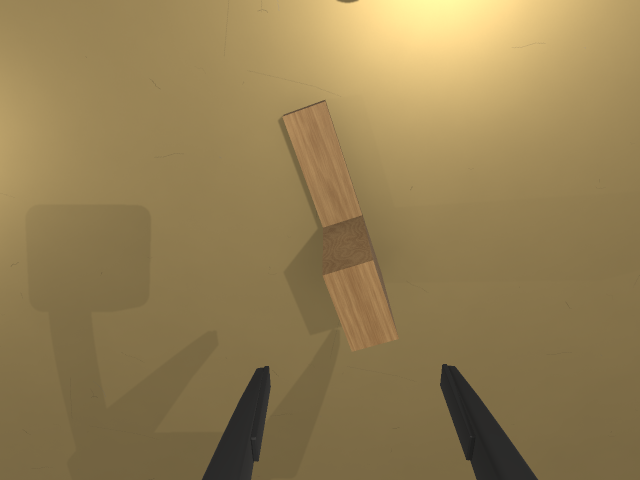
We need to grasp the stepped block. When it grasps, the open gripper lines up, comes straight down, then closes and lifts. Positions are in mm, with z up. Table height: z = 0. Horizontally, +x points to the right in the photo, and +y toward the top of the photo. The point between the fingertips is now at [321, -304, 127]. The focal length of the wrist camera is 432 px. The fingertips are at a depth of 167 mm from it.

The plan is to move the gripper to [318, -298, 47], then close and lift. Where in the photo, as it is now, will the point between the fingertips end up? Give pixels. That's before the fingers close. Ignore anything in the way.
[340, 269]

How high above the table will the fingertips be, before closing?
47 mm

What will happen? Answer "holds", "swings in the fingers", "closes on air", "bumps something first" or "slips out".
holds

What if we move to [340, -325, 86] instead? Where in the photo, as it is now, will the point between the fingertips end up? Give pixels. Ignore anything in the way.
[386, 353]

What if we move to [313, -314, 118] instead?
[334, 379]
